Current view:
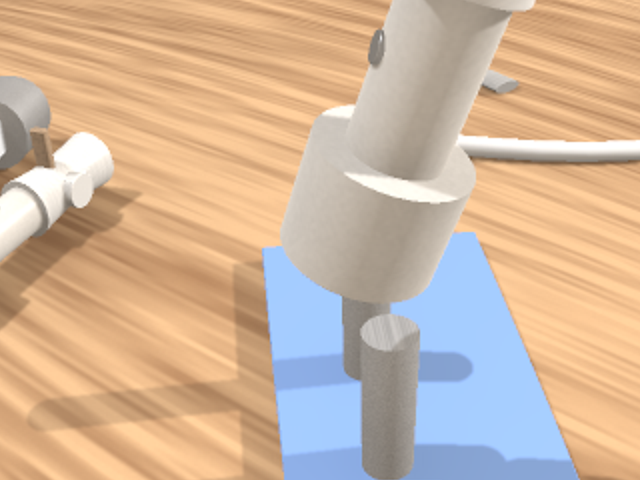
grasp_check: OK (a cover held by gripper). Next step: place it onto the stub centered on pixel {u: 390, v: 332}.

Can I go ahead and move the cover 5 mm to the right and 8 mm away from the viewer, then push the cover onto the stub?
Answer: Not yet. Swing the cover's upper end 17 degrees to the left and 3 degrees away from the viewer, pivoting on its leading end. Then make that move, and guide it straight on.
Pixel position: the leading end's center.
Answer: (357, 251)
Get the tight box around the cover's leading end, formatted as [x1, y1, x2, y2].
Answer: [279, 203, 432, 305]
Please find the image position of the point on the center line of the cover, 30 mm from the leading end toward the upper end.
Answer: (439, 37)
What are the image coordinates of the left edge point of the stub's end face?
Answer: (360, 332)
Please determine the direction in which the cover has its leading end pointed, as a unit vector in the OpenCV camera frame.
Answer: [-0.31, 0.65, 0.70]
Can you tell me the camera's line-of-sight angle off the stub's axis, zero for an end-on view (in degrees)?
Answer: 51 degrees
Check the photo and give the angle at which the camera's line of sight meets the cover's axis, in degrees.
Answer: 55 degrees
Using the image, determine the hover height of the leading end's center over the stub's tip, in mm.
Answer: 20 mm
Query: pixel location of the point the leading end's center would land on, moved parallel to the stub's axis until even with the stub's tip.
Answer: (357, 369)
